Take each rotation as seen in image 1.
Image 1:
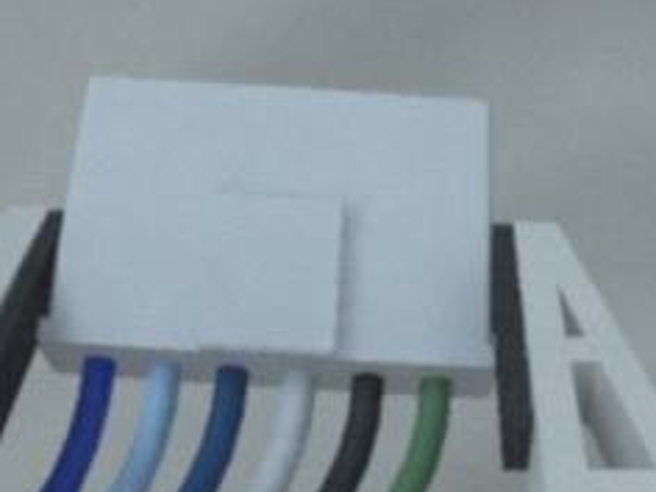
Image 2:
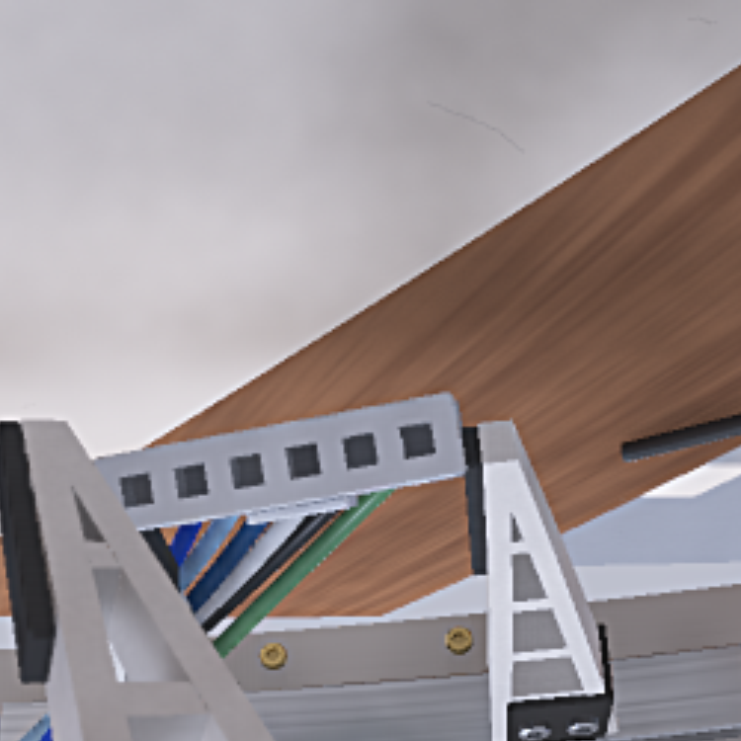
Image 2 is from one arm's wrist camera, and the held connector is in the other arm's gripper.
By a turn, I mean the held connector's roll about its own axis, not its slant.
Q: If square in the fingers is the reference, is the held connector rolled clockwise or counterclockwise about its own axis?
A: clockwise
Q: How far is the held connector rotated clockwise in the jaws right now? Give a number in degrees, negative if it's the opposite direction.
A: 3.8
